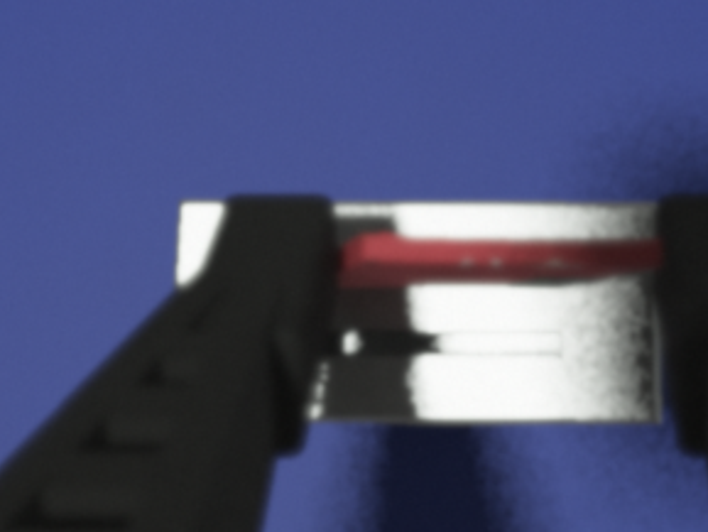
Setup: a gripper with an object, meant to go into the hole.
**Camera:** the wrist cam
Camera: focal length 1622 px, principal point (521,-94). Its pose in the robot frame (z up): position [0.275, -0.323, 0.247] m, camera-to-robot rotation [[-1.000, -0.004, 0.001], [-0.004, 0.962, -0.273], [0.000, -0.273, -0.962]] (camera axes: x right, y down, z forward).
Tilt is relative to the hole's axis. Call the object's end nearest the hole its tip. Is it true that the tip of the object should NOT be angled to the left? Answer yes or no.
yes

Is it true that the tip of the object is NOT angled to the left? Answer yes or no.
no

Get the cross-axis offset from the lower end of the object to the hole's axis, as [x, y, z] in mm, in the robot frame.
[0.1, 6.2, 0.0]

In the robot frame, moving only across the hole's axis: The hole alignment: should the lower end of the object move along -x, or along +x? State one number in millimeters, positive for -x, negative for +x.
-0.1

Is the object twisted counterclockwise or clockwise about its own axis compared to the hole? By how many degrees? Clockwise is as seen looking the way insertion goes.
counterclockwise, 0.2°

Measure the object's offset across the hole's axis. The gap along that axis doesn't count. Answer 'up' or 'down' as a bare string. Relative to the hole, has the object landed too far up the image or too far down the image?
up

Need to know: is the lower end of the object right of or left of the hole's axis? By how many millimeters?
right, 0.2 mm
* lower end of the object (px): (438,276)
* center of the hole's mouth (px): (437,343)
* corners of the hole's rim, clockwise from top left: (311,329), (562,330), (562,357), (310,356)
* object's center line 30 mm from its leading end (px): (510,251)
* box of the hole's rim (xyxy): [310, 329, 562, 357]
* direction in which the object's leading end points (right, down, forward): [-0.24, 0.28, 0.93]

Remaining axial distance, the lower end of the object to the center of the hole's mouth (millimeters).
Unclear from nearly end-on: probably 0 to 16 mm. A side view would settle it.
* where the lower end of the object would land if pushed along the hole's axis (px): (439,278)
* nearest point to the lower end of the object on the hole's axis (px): (435,343)
